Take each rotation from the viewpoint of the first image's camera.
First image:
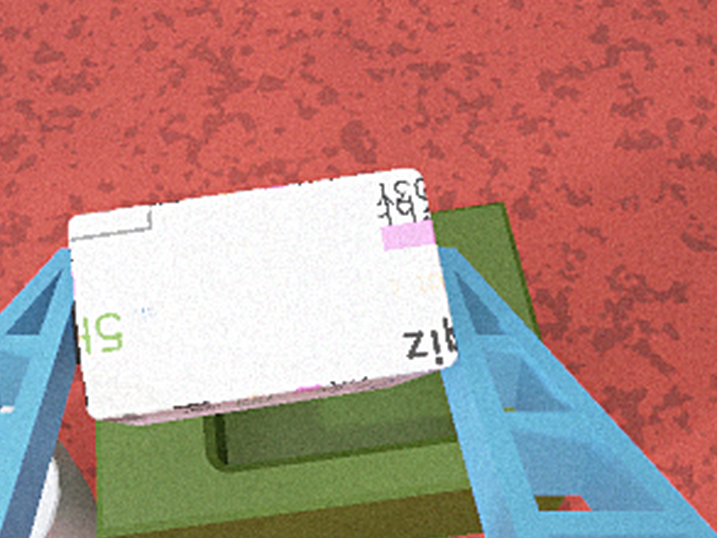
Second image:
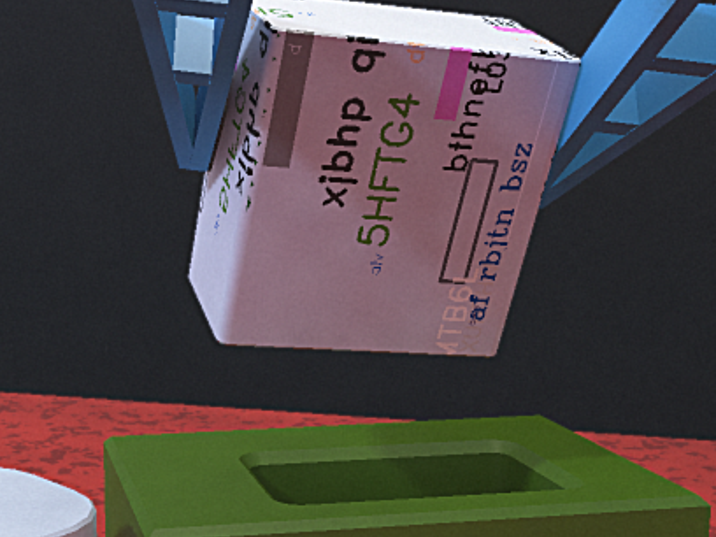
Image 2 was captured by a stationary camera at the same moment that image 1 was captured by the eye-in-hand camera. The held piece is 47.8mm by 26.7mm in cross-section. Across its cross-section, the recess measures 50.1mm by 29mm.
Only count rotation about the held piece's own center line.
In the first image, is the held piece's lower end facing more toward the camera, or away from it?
away

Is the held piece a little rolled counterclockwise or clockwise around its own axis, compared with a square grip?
counterclockwise
